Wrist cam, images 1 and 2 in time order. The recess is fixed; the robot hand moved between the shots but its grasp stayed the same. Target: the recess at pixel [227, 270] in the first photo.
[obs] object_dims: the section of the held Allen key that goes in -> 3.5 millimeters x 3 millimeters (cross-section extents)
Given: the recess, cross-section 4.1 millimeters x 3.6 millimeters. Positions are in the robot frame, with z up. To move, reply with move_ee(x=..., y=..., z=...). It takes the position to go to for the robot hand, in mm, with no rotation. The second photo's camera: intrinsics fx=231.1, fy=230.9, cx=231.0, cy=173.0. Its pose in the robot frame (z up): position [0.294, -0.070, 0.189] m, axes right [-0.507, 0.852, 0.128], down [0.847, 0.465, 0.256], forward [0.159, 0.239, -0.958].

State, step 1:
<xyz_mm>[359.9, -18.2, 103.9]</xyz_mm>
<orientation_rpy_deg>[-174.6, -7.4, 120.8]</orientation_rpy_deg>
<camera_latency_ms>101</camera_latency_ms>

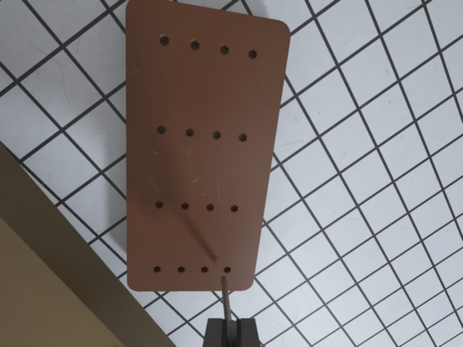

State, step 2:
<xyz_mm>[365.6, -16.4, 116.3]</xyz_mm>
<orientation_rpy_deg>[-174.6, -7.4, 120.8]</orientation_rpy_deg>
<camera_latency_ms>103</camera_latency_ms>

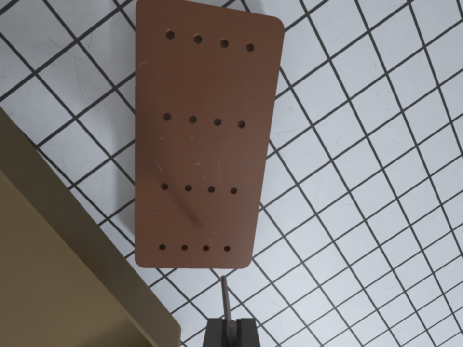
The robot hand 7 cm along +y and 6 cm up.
move_ee(x=365.6, y=53.6, z=176.3)

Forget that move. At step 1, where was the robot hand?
[359.9, -18.2, 103.9]
